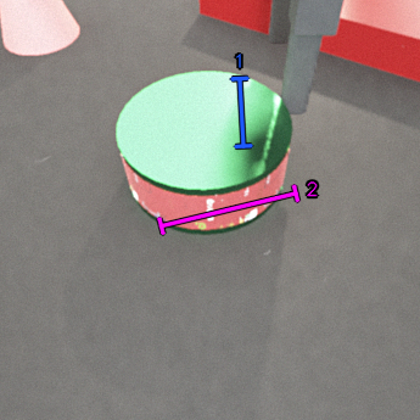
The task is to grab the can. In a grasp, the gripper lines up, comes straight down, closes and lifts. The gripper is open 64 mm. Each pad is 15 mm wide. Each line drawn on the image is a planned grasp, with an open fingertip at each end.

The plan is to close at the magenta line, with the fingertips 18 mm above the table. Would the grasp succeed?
No.
